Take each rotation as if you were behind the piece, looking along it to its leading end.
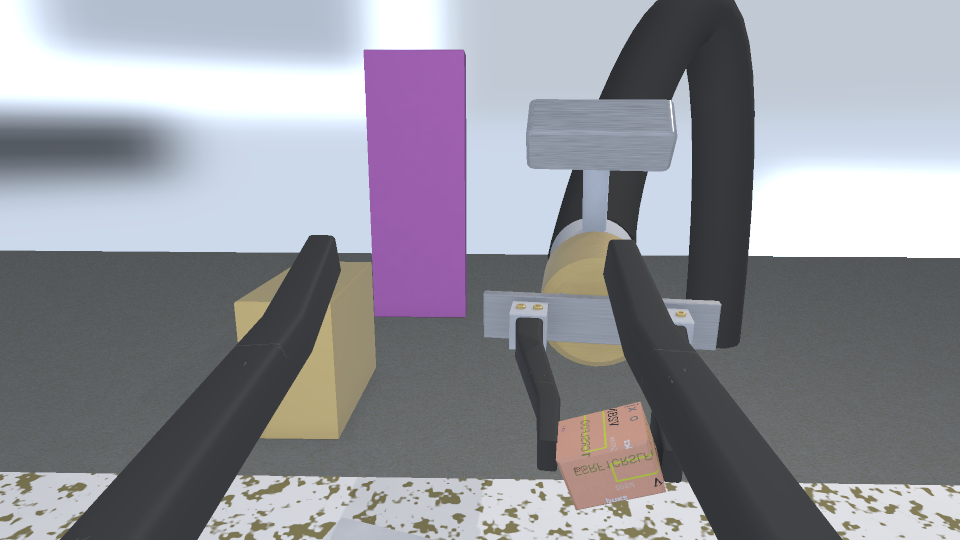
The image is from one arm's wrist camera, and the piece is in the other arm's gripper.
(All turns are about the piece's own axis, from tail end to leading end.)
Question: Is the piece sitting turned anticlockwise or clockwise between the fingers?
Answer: Clockwise

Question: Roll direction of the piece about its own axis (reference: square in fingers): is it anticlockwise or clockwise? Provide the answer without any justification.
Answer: Clockwise
